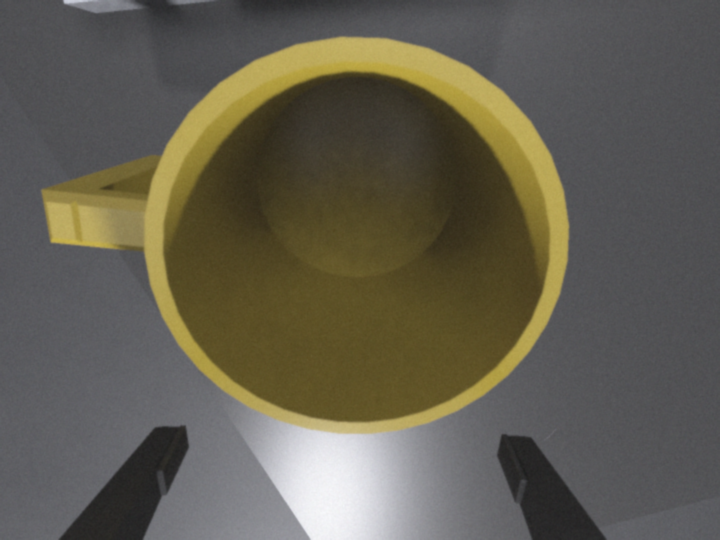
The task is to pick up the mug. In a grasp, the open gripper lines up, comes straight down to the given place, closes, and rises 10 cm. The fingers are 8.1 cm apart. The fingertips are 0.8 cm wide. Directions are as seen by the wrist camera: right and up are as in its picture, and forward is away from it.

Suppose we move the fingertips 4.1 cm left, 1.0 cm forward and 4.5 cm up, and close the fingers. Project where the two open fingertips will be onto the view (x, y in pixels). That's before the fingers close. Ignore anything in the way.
(56, 263) and (343, 273)

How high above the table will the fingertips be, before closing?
5.2 cm

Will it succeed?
Yes
